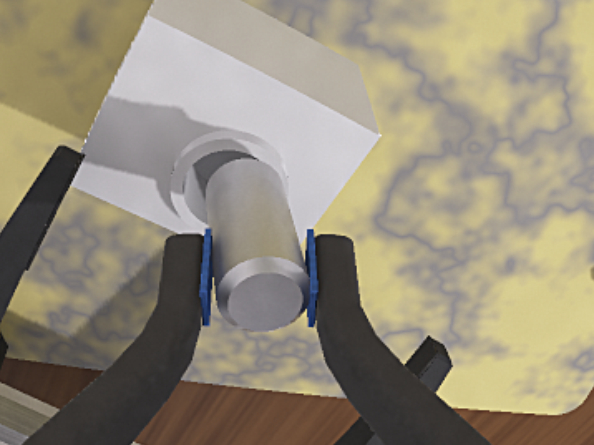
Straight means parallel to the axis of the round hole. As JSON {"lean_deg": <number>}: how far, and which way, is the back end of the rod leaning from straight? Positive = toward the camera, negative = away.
{"lean_deg": 2}
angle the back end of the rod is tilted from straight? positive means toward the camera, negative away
+2°
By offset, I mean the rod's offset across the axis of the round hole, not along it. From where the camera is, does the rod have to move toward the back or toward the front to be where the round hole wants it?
back
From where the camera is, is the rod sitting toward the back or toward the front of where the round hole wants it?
front
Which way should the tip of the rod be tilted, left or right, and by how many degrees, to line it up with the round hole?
Right, 7 degrees
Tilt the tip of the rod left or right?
Right
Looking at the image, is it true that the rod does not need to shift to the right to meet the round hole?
Yes
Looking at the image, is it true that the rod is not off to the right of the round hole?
No
